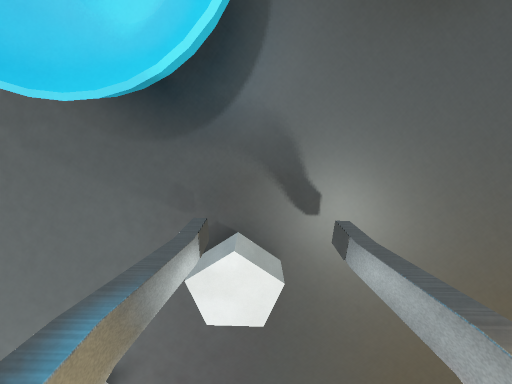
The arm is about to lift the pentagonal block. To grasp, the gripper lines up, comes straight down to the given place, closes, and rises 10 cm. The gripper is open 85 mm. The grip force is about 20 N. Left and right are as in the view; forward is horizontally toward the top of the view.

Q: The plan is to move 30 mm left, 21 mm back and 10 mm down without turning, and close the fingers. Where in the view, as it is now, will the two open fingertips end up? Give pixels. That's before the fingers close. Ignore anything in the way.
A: [175, 246] and [285, 249]

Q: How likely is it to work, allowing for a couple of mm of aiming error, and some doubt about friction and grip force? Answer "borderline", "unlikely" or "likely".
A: unlikely

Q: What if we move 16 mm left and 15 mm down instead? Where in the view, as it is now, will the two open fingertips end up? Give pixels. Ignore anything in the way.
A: [192, 219] and [304, 221]

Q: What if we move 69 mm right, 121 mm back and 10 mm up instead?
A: [299, 366] and [403, 369]

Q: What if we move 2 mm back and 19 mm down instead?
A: [215, 219] and [323, 222]

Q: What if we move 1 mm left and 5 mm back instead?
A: [207, 235] and [330, 237]

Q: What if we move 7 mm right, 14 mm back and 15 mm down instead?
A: [224, 236] and [332, 238]
